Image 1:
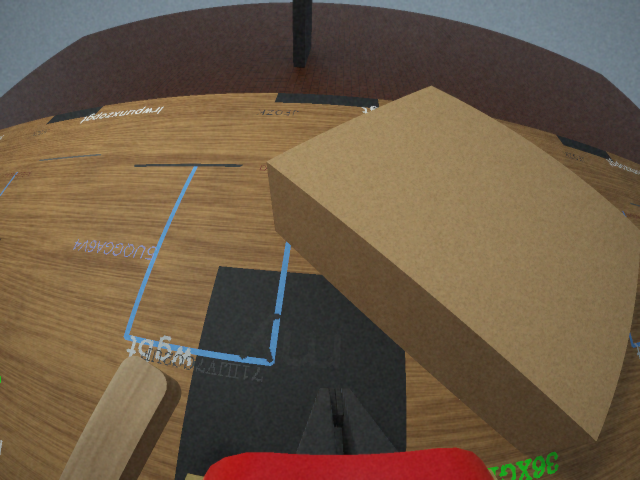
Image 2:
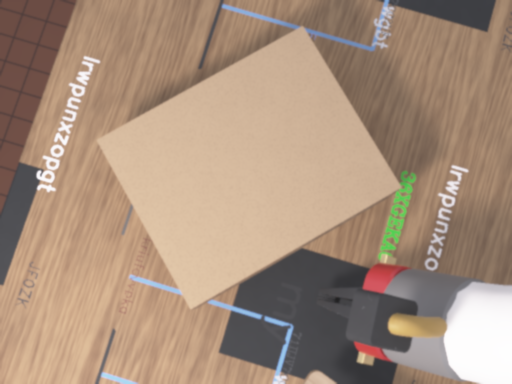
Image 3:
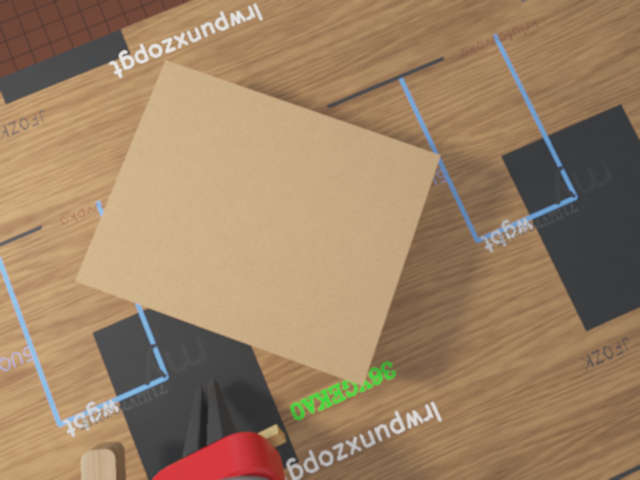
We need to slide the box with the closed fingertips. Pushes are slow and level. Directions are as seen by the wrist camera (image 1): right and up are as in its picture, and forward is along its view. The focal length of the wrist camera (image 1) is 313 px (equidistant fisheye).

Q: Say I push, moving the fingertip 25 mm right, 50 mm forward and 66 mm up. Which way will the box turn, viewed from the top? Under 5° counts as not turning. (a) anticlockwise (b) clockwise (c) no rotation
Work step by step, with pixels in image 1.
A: The push goes from [334, 394] to [374, 243].
In image 1, it goes mostly up.
The center of mass is at [485, 229]. Projected to the push's height, it's at [477, 242].
The push's line passes left of the center of mass.
Pushing up, left of the center of mass, turns it clockwise.
Answer: b
